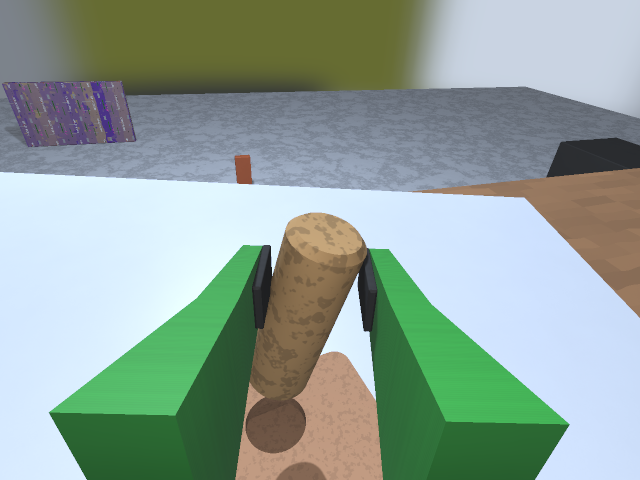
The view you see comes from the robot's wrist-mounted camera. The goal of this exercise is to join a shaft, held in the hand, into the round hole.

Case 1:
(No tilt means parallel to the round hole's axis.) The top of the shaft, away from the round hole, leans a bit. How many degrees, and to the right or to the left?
14° to the right

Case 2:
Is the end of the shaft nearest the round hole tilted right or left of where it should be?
left

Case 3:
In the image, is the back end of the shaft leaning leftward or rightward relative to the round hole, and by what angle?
Rightward, 14°

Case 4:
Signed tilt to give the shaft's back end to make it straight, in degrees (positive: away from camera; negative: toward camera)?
+4°

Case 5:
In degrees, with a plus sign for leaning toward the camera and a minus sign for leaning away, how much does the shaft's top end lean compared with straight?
+4°

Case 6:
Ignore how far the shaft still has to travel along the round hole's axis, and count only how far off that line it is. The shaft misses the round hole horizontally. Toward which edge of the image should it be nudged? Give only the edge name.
left

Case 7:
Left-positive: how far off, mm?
-1.2 mm

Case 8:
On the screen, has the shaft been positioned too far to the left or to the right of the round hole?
It has been positioned too far to the right.
